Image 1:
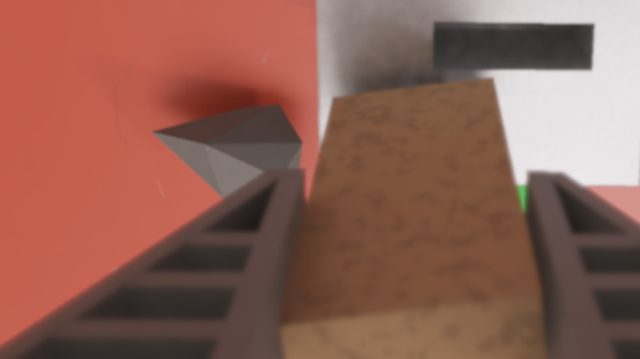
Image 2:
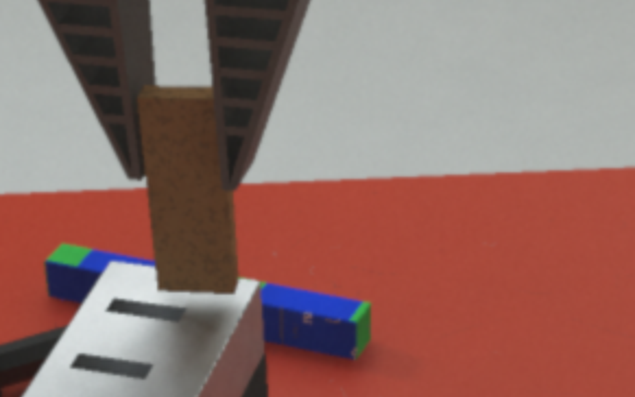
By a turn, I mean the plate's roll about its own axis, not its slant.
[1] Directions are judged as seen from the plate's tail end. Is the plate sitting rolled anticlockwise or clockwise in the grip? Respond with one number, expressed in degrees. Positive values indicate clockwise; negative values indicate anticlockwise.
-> -8
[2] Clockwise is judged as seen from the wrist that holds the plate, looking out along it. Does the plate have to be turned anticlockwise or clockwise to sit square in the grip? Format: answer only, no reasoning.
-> Clockwise
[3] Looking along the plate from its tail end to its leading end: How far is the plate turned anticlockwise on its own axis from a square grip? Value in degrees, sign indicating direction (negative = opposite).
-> 8
